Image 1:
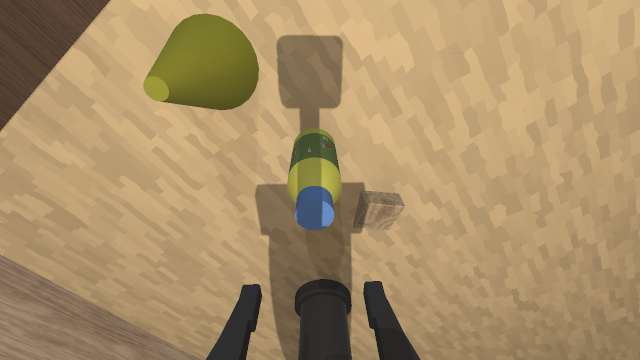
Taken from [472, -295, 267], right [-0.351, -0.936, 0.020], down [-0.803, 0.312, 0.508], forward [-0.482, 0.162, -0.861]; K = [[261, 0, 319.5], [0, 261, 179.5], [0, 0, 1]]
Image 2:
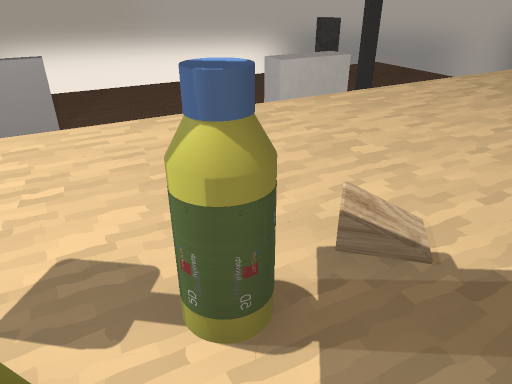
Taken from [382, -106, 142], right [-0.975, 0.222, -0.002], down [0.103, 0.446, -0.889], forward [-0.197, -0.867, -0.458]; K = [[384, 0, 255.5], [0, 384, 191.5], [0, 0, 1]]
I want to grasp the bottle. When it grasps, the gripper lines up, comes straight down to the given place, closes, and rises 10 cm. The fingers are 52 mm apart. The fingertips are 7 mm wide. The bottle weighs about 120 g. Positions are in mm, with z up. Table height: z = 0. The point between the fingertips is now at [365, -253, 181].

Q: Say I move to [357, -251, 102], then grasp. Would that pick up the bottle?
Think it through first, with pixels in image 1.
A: Open fingertips: [282, 208] and [348, 207]
Their height above the table: 102 mm
Way in: clear.
The fingers overlap it by 18 mm from their tips.
Width at the pads: 26 mm
Once gripped, the pads press on it about 10° from head-on.
Weight: about 120 g
Center of mass: [314, 170], 7 mm horizontally from the middle of where it's gripped
The pads can hold that.
Answer: Yes

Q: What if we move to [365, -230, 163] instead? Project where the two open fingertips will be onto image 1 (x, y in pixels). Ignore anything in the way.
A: [231, 273] and [321, 270]
